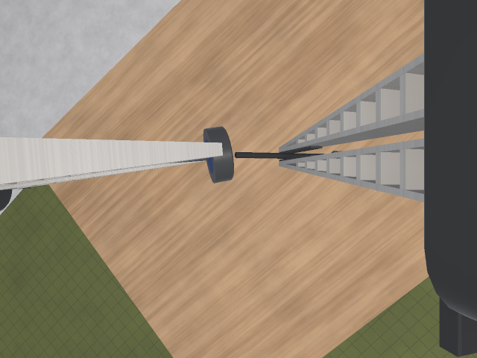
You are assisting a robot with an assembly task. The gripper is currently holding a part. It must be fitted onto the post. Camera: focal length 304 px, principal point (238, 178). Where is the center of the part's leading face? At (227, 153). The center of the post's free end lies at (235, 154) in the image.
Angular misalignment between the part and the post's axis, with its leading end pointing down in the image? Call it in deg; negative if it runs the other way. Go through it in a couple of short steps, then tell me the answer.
Leading end at (227, 153)
10 mm back along its center line: (210, 156)
If it were straight, that would be at (209, 152)
The difference has a component of 3.2 px down in the image
At about 1.75 px/mm, that's 3.2 / 1.75 = 1.8 mm
Its tail end leans asin(1.8 / 10) = 10° that way, so its leading end points up in the image
Answer: -10
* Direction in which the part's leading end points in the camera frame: [0.96, -0.18, 0.22]
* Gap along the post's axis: 5.8 mm
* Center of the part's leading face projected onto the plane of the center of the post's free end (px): (236, 153)
